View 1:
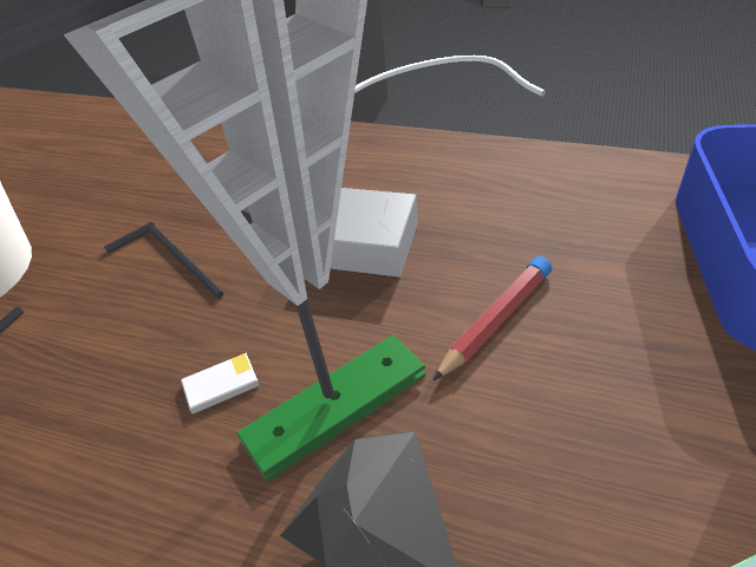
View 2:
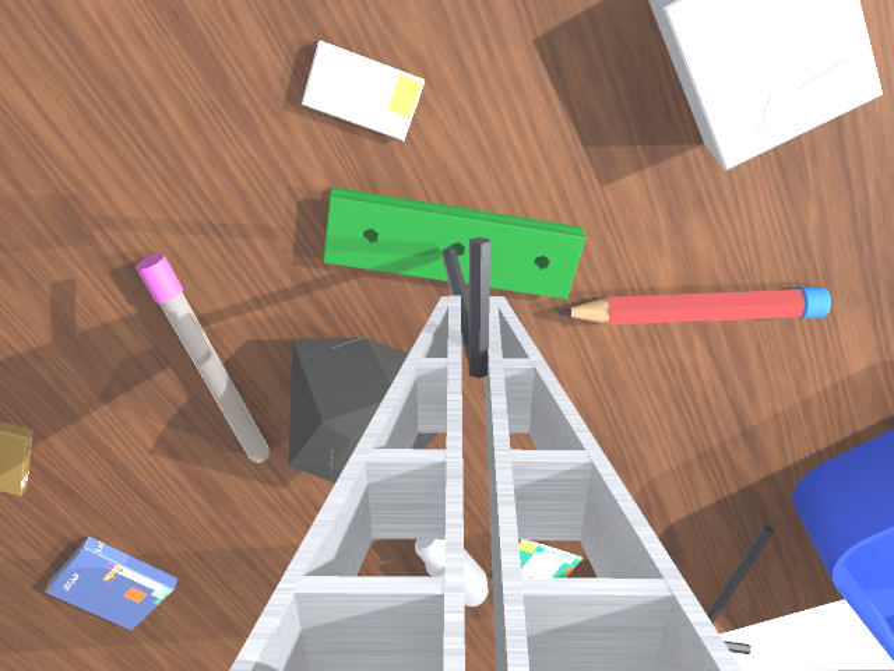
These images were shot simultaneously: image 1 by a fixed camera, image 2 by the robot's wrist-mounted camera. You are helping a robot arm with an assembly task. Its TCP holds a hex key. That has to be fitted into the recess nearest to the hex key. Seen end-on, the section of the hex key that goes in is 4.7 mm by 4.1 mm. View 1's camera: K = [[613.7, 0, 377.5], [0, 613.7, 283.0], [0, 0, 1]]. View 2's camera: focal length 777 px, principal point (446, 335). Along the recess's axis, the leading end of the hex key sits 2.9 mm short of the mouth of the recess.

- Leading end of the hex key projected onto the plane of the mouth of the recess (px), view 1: (330, 399)
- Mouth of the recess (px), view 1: (334, 395)
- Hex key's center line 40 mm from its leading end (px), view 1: (307, 321)
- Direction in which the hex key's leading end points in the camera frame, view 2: [-0.08, -0.40, 0.91]
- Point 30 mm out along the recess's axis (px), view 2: (459, 298)

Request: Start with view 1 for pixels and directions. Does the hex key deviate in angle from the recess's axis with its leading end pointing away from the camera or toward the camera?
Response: Toward
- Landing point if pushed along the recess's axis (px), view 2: (448, 249)

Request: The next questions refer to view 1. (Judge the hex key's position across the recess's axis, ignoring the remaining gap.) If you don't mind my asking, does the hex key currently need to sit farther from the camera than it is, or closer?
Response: farther

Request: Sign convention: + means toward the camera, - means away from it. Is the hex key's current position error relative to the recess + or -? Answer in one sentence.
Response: The error is +.
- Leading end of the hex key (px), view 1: (329, 395)
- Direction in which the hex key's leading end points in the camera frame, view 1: [0.16, 0.81, 0.57]
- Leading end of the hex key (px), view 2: (448, 253)
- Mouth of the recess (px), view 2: (457, 249)
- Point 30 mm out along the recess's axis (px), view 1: (324, 351)
